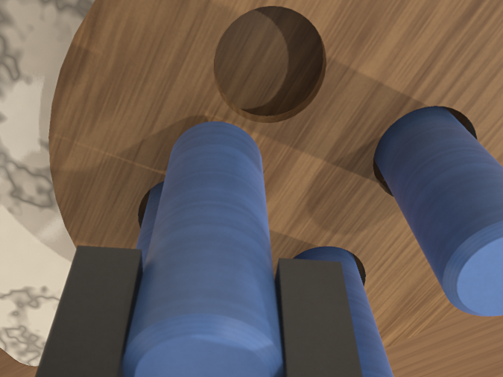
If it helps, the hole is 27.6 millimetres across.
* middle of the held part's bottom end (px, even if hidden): (216, 163)
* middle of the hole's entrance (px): (269, 68)
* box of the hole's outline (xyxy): [213, 6, 326, 122]
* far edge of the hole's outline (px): (270, 122)
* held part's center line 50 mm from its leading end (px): (208, 282)
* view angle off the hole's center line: 15.8 deg
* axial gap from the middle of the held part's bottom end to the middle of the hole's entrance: 8.1 mm
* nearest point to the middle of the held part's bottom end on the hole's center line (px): (271, 78)
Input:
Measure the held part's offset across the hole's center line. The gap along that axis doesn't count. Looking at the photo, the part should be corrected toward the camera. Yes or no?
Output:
Yes
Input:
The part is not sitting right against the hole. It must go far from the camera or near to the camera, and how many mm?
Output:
Near to the camera, by 20.4 mm.
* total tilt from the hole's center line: 0.4 deg
